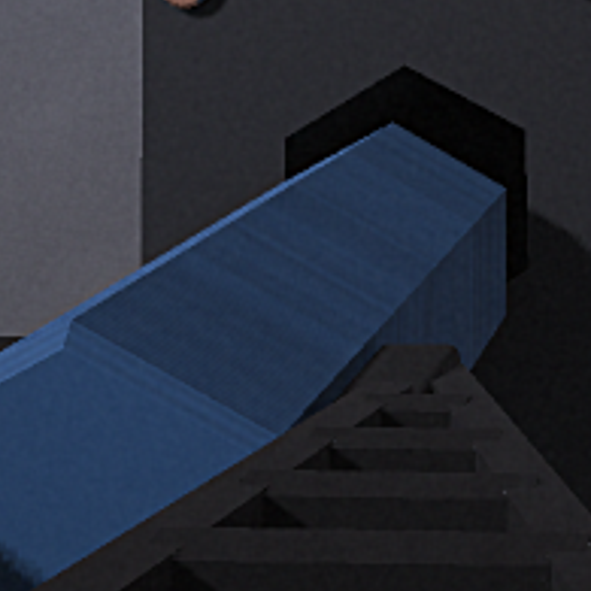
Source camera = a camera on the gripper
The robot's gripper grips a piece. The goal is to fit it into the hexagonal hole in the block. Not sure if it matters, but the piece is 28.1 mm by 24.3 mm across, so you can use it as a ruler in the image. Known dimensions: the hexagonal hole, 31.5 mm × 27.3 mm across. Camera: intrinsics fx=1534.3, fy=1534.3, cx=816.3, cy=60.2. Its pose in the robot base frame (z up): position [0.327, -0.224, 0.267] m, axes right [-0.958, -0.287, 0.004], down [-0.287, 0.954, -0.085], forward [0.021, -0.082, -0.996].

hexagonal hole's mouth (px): [406, 203]
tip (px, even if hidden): [396, 247]
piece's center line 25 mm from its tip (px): [329, 310]
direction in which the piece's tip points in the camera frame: [-0.02, -0.12, 0.99]

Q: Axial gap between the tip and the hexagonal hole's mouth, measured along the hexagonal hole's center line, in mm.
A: Can't tell exactly when looking along the axis: about 0 to 17 mm. A side view would settle it.
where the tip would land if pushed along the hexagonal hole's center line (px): [407, 245]

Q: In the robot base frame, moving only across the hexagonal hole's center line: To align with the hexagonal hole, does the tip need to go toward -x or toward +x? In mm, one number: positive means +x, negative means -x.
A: 1.6

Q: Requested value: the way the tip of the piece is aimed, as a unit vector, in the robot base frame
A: [0.07, -0.19, -0.98]

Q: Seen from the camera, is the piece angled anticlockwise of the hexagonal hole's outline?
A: No

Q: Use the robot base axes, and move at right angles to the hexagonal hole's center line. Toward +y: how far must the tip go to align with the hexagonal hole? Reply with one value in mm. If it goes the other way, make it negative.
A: -4.5

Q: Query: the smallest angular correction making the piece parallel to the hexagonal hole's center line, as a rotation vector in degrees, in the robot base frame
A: [11, 4, 0]

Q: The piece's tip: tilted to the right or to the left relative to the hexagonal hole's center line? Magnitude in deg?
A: 1° left

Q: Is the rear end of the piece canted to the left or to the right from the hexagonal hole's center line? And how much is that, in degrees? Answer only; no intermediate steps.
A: 1° right

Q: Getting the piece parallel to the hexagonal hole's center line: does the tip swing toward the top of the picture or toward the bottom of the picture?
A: down

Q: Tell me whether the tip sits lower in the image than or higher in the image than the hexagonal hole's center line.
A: lower
